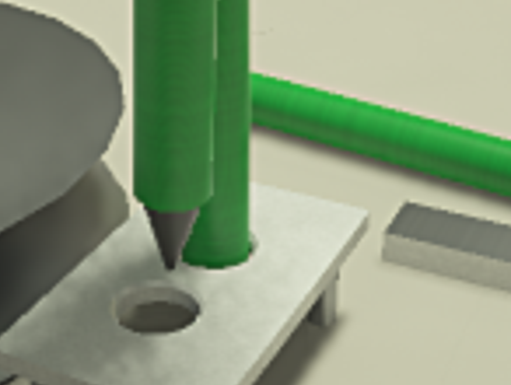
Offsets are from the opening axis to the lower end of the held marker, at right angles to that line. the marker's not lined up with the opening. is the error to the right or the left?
to the right
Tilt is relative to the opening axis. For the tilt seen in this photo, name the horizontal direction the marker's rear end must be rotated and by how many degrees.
Left, 2°
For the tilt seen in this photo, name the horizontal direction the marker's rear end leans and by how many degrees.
Right, 2°
